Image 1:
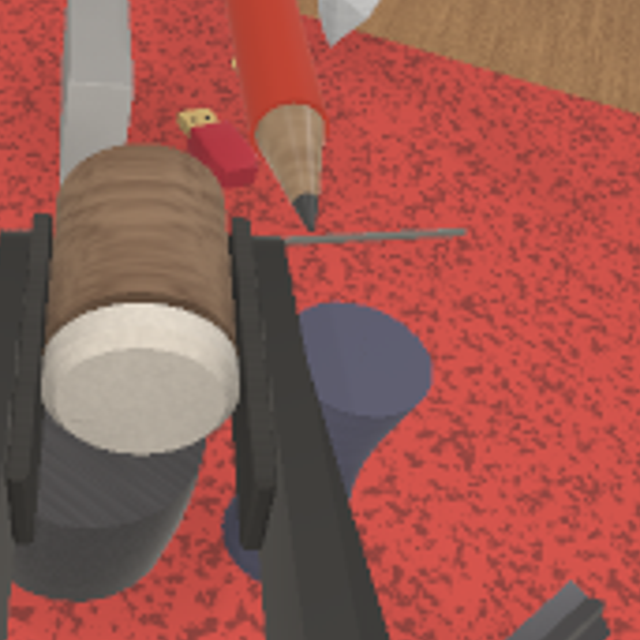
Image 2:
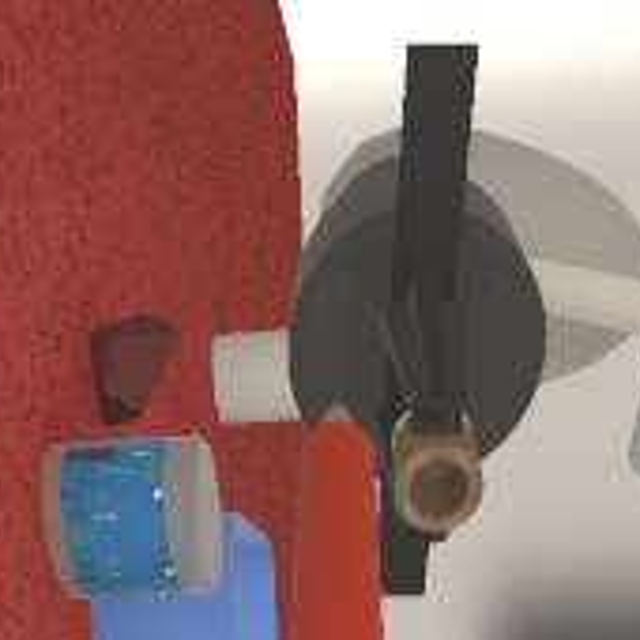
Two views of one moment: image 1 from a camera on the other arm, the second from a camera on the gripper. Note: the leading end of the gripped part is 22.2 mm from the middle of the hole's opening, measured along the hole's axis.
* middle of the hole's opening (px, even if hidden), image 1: [140, 210]
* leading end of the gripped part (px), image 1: [311, 228]
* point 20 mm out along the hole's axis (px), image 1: [140, 103]
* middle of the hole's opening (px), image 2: [439, 490]
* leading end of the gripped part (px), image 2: [337, 403]
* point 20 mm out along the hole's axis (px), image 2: [445, 532]
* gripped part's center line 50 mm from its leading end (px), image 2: [337, 541]
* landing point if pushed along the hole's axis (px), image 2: [338, 362]
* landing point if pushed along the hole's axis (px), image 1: [330, 347]

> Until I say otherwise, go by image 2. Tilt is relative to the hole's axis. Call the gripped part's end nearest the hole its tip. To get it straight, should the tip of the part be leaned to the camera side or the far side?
Lean it 3° to the far side.

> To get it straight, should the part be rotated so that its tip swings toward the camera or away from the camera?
Away from the camera

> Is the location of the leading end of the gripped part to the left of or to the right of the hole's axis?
left

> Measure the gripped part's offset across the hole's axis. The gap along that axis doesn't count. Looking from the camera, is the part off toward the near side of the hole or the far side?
Near side

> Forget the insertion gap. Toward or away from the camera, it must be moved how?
Away from the camera

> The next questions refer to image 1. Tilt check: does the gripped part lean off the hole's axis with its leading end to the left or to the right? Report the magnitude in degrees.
right, 3 deg

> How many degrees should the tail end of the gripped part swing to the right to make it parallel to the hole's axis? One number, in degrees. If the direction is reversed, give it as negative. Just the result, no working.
3
